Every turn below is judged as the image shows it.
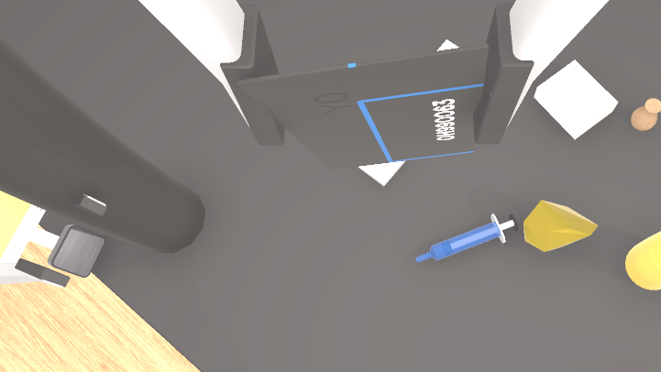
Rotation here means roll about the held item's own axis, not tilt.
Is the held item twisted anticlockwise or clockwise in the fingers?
anticlockwise
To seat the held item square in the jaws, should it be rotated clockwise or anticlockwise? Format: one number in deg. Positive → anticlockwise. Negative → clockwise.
-5
